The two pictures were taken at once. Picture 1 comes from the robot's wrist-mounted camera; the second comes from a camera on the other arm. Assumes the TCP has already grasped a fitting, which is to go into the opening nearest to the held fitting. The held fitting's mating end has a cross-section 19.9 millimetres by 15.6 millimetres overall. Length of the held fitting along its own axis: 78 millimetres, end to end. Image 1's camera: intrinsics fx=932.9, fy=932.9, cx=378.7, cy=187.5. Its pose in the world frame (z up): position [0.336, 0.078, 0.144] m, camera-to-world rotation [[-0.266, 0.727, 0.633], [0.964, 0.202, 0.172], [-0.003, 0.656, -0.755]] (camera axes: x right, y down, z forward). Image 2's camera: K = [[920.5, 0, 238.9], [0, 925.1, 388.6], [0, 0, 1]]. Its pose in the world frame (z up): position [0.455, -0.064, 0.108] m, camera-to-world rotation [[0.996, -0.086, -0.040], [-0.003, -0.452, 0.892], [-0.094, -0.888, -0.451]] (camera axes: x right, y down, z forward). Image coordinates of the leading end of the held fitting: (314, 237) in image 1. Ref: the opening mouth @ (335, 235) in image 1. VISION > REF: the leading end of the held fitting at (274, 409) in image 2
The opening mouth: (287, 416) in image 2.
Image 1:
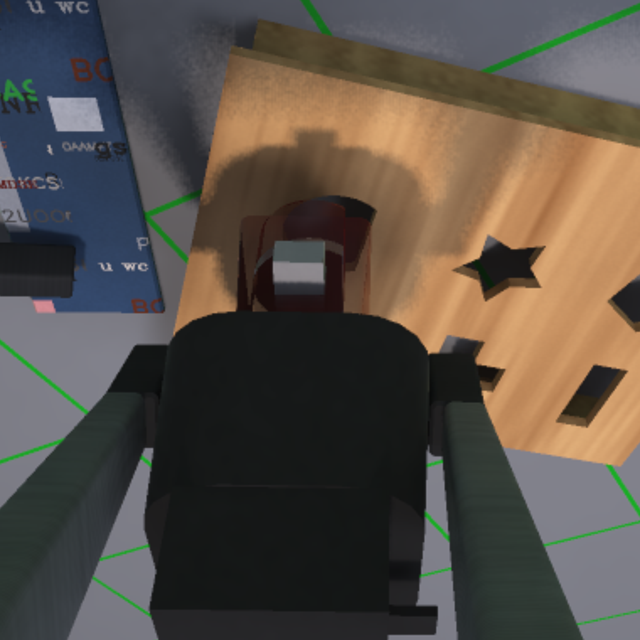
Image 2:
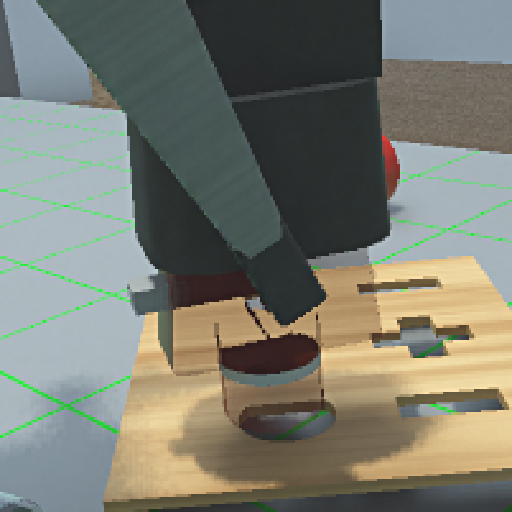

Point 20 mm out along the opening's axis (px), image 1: (331, 315)
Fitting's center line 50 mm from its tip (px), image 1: (294, 480)
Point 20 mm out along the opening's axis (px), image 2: (280, 327)
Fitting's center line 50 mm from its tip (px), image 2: (252, 158)
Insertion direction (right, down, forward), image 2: [0.09, 0.89, 0.45]
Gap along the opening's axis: 4.4 mm
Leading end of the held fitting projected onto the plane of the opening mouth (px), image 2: (275, 428)
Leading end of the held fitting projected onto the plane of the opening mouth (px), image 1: (315, 221)

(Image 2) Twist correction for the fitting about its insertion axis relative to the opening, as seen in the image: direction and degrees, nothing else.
clockwise 14°

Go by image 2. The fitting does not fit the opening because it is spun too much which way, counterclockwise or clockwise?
counterclockwise

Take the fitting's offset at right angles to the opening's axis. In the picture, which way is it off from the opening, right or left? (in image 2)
left

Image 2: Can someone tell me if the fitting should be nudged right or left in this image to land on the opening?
It should be nudged right.

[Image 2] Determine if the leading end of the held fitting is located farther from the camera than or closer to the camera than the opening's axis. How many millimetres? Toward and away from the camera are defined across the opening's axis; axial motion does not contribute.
Closer, 4.5 mm

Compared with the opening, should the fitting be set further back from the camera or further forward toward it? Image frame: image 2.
Further back

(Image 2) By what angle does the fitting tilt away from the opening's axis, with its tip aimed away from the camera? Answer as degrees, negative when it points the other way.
0

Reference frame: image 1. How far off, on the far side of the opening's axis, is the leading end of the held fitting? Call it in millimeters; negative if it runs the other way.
-3.4

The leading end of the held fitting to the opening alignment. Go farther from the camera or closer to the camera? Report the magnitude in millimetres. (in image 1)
Farther, 3.4 mm
